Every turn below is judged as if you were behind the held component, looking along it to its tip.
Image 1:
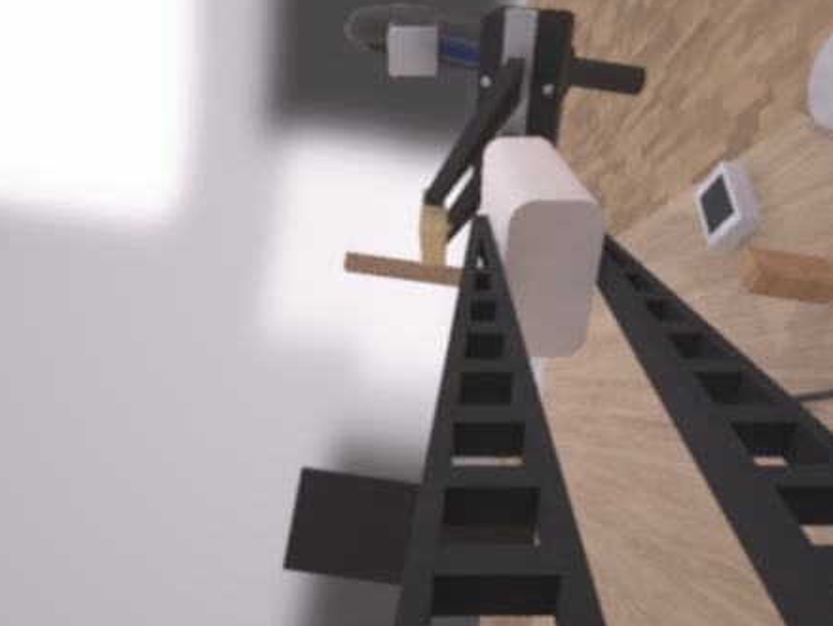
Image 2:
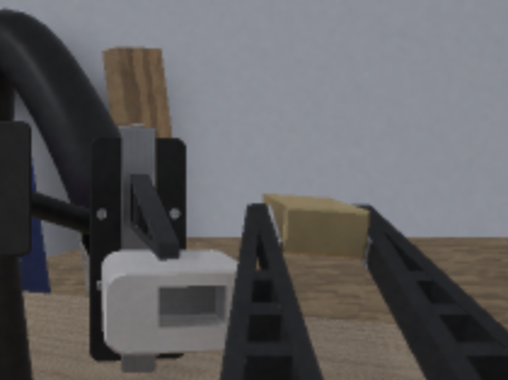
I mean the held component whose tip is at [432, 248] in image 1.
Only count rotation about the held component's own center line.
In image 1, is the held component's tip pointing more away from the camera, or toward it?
Toward
